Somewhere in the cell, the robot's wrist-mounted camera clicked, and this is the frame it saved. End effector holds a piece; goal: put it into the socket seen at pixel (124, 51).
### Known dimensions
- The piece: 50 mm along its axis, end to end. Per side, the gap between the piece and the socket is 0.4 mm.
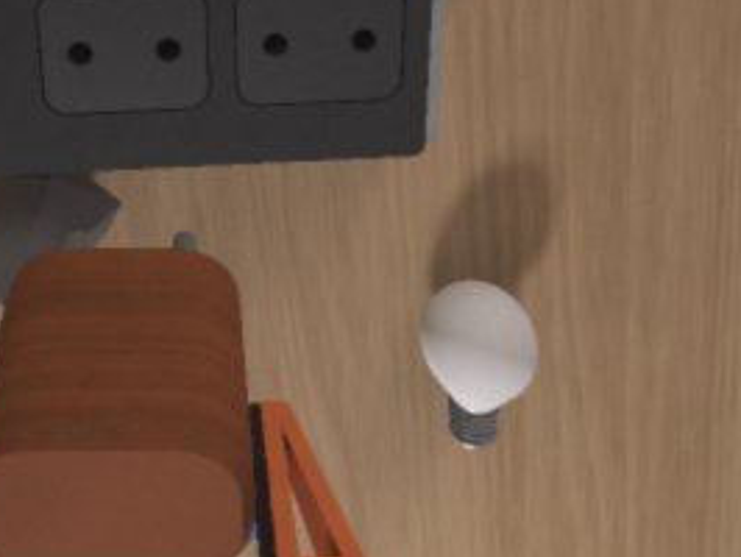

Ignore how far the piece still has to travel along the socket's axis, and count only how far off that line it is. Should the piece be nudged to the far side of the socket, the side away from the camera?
No
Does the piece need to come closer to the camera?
Yes.
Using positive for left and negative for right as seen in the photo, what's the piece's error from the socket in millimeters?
-4.7 mm
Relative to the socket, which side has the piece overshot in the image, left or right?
Right
